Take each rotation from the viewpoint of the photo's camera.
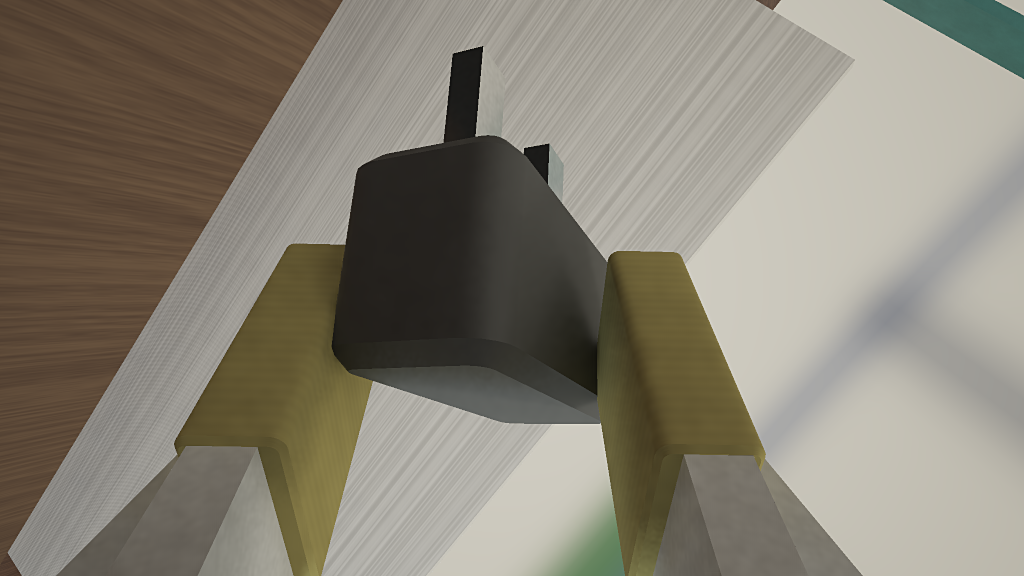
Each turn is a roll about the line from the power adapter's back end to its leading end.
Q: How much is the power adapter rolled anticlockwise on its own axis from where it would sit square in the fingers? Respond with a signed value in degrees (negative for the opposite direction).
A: 25
